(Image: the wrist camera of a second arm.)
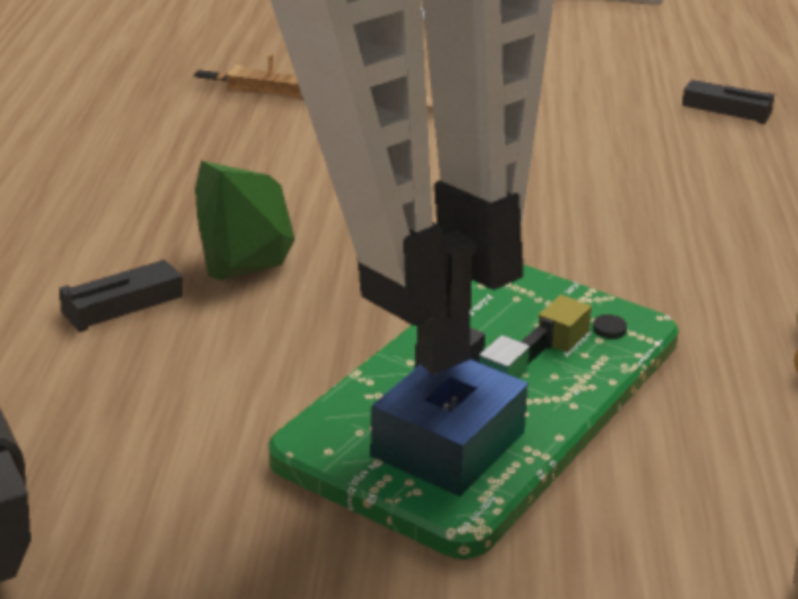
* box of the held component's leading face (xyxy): [416, 348, 470, 376]
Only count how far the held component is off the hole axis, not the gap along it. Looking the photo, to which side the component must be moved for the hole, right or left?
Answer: Right
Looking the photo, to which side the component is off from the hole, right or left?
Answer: Left
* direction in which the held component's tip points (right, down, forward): [-0.01, 0.94, 0.35]
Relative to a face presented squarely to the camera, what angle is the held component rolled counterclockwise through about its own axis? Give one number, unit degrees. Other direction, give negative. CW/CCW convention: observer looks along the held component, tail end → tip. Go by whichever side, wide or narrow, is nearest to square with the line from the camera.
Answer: 35
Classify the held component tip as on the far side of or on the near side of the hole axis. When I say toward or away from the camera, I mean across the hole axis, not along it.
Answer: far side
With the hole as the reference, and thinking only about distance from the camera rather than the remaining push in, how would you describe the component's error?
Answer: Further from the camera than the target
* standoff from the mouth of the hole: 2 mm
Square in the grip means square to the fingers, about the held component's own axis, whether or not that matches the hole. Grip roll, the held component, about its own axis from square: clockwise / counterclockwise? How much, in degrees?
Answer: clockwise, 5°
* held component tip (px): (443, 362)
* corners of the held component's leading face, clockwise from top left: (416, 362), (453, 348), (470, 361), (432, 376)
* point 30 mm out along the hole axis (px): (458, 239)
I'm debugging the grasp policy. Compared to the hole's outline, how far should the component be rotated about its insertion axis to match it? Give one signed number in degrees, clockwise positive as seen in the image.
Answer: -23°
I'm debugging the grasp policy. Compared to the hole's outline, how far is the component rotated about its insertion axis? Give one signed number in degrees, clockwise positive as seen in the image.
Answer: 23°
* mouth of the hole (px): (450, 394)
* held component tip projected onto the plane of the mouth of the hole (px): (442, 371)
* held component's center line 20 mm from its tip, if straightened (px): (447, 261)
